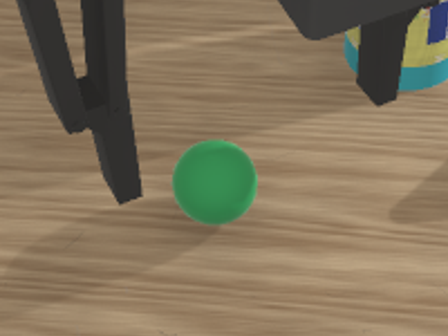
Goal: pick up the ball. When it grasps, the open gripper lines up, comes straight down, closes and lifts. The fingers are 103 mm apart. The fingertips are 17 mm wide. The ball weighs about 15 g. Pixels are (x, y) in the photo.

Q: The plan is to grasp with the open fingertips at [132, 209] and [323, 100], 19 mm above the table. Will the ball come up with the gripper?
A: Yes
